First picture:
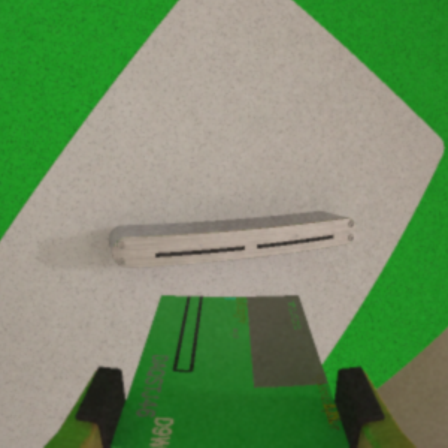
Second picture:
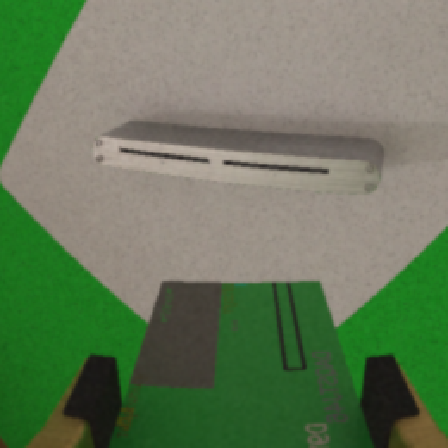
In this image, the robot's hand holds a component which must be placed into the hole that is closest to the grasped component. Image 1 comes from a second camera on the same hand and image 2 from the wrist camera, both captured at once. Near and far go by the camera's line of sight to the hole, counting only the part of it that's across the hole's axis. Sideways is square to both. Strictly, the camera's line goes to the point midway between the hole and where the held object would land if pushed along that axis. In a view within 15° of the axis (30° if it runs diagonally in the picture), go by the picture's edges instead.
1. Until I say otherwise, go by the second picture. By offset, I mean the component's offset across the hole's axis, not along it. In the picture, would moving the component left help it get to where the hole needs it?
Yes
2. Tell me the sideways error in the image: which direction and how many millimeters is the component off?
Right, 15.2 mm
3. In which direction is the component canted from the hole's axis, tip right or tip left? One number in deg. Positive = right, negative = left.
-13
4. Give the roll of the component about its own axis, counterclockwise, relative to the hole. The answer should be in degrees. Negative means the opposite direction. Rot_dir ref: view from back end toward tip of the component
0
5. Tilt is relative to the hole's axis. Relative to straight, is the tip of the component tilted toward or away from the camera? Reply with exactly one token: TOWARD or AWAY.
AWAY
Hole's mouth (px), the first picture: [201, 252]
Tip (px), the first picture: [229, 297]
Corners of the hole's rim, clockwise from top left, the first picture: [155, 253], [245, 245], [245, 250], [155, 257]
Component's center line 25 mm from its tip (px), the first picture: [229, 328]
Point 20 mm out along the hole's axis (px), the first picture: [210, 260]
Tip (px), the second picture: [241, 283]
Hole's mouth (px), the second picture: [274, 167]
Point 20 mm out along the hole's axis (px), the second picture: [264, 181]
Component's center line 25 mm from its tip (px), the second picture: [241, 320]
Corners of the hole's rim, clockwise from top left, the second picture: [223, 159], [329, 168], [329, 174], [223, 164]
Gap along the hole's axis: 97.2 mm
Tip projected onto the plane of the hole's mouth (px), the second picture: [301, 181]
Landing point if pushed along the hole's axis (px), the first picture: [178, 243]
